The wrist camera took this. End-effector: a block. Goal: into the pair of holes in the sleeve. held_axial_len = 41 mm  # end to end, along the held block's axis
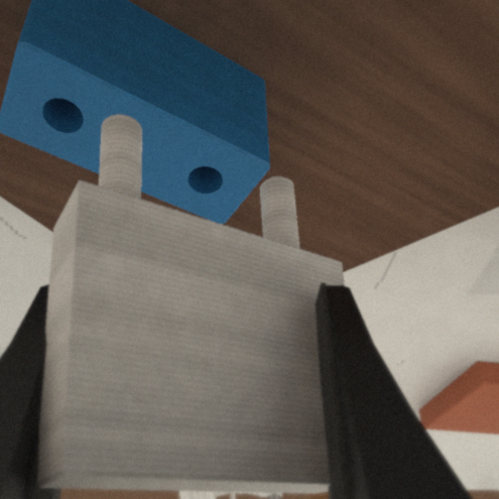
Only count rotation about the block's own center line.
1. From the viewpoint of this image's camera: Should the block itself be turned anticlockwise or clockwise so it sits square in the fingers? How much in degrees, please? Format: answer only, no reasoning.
30.8° anticlockwise
